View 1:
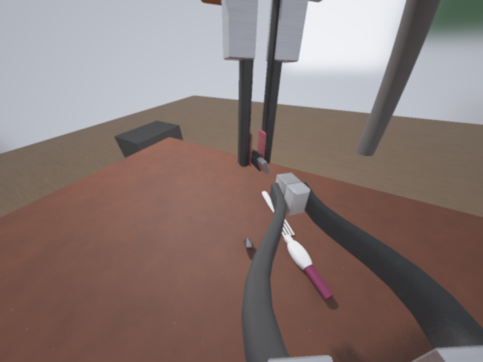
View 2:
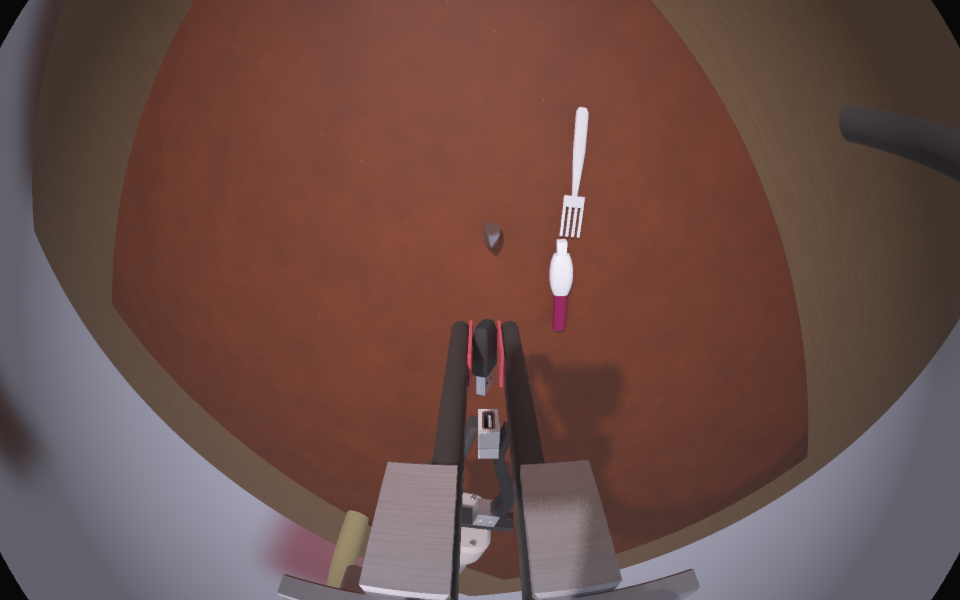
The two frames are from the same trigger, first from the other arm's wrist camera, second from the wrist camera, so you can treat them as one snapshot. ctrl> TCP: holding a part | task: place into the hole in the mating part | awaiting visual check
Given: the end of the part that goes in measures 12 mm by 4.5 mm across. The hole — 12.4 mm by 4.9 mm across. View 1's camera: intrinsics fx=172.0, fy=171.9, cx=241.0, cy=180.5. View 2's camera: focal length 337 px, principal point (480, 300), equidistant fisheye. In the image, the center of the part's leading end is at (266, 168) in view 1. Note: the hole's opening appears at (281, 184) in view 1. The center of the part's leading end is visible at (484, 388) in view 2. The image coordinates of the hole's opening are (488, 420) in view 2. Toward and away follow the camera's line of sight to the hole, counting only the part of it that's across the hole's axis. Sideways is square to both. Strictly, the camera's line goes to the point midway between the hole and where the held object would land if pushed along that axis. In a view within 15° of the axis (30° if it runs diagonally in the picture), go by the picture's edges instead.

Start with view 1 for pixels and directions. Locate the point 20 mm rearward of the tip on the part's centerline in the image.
(257, 160)
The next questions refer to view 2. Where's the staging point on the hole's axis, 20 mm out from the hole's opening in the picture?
(489, 393)
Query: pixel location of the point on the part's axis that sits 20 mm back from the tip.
(484, 354)
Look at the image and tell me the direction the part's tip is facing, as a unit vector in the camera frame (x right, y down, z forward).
[0.00, 0.94, 0.34]
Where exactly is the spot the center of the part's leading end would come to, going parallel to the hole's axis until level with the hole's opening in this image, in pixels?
(484, 422)
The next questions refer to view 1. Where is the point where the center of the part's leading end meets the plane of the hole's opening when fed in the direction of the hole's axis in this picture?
(279, 182)
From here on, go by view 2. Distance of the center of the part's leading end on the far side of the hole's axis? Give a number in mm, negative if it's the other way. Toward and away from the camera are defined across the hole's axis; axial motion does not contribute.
-2
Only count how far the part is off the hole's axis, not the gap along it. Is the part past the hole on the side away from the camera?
No
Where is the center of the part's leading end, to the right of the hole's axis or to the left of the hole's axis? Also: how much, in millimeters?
2 mm left
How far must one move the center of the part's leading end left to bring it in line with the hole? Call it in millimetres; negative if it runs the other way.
-2
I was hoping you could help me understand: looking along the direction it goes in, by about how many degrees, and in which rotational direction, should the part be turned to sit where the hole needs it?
22° counterclockwise
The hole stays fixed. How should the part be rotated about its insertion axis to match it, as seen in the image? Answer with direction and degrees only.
counterclockwise 22 degrees
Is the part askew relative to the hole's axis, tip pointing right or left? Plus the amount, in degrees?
0°
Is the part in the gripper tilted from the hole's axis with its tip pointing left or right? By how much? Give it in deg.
0°
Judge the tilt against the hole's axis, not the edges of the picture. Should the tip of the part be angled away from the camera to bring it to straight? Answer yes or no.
yes
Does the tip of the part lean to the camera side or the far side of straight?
It leans to the camera side, by 4°.
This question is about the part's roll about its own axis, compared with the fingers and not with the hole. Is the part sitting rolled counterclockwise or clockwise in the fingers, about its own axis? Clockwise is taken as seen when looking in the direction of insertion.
clockwise
